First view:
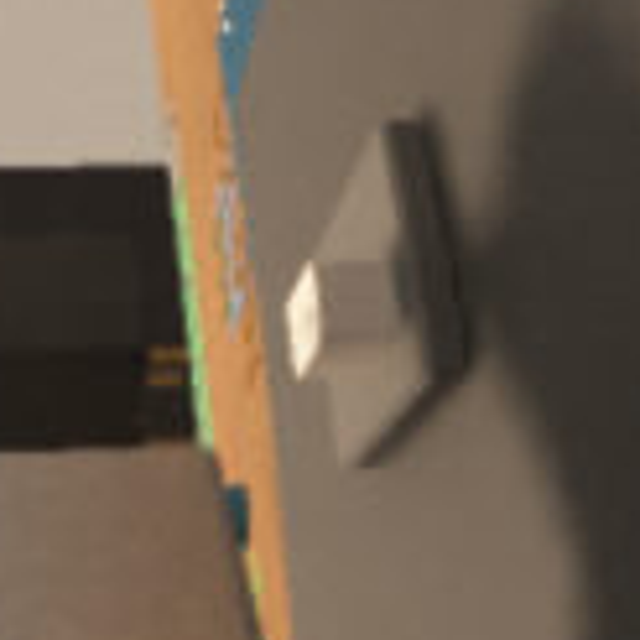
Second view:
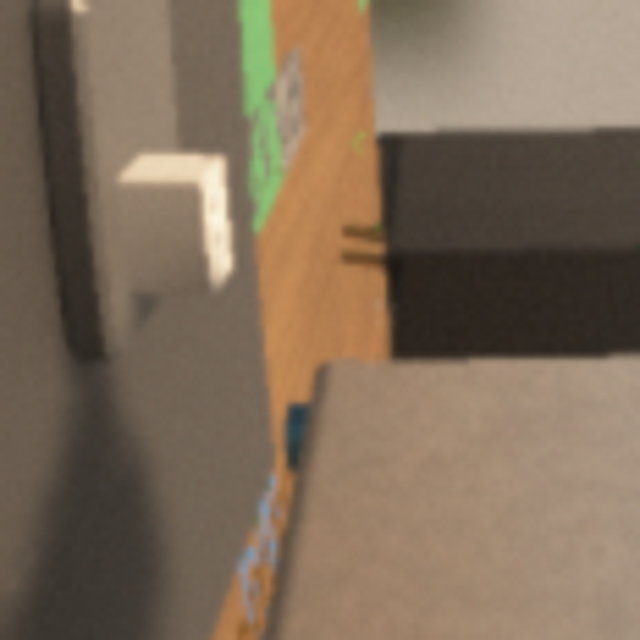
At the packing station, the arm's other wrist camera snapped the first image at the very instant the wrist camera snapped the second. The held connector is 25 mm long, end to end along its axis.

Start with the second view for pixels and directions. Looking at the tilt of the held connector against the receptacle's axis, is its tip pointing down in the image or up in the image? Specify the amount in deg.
Hard to tell from this view: probably between 29.0° up and 1.0° up. A closer look or another angle would help.
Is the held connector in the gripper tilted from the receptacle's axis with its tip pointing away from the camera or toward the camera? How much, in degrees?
Can't tell exactly from this view: probably between 22.0° toward and 5.0° away. A closer look or another angle would help.
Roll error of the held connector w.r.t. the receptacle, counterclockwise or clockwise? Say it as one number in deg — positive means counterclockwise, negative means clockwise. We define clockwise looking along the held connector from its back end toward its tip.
24.7
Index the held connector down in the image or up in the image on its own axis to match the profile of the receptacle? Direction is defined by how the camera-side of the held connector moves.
Up
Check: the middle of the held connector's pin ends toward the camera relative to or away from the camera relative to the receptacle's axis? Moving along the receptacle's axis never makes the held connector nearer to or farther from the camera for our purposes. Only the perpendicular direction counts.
Toward
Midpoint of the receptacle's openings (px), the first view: (303, 321)
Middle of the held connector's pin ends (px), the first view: (184, 366)
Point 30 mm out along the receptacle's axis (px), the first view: (22, 332)
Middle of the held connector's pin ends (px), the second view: (341, 242)
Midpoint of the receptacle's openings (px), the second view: (217, 225)
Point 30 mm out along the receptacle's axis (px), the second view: (517, 225)
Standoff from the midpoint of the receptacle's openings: 13 mm
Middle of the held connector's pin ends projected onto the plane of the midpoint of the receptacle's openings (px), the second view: (207, 241)
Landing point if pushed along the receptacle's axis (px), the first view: (309, 359)
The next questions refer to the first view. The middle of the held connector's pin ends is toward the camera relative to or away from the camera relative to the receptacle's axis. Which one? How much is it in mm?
Toward, 2 mm
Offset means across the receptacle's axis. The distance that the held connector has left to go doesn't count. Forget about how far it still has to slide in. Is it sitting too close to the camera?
Yes
